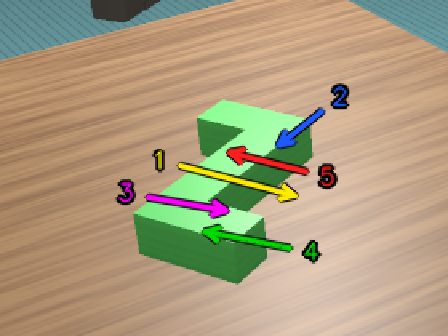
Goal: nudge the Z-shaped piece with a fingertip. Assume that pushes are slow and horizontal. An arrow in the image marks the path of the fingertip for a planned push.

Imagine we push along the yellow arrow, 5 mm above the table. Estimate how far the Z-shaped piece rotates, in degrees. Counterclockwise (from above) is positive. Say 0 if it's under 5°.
-22
